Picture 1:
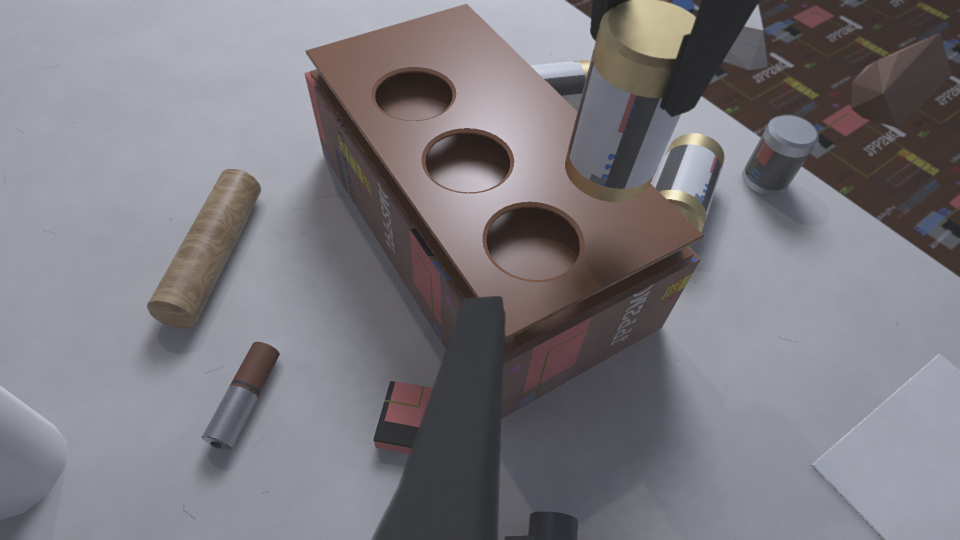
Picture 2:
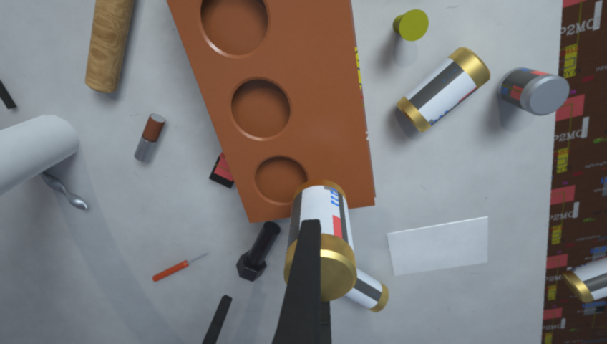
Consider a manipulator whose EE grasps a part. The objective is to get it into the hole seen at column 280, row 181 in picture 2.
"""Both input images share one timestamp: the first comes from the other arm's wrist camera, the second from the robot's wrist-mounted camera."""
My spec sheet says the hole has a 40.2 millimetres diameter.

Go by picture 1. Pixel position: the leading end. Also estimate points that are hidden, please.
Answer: (607, 172)
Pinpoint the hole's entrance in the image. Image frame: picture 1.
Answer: (533, 239)
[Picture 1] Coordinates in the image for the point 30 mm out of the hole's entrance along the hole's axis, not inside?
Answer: (542, 191)
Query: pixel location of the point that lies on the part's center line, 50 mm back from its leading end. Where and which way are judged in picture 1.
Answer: (643, 67)
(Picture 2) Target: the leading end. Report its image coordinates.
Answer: (319, 200)
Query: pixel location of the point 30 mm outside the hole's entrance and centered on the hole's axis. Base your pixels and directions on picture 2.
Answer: (275, 203)
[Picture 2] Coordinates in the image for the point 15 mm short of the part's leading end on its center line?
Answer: (319, 214)
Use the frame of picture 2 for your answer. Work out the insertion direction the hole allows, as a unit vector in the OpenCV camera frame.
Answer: [0.06, -0.47, 0.88]
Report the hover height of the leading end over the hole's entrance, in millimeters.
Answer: 28.8 mm
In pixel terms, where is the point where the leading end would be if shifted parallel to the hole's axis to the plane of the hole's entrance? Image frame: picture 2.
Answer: (320, 178)
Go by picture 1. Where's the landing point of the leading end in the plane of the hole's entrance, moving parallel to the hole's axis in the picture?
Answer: (593, 219)
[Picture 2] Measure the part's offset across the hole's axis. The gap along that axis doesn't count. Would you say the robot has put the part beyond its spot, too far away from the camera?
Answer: No
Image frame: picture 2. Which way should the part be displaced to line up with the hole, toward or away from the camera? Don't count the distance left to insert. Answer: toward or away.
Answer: away
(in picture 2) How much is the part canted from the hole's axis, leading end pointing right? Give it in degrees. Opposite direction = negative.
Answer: -1
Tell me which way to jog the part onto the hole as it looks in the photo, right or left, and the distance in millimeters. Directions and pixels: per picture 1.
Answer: Left, 22.8 millimeters
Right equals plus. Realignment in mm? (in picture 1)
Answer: -22.8 mm
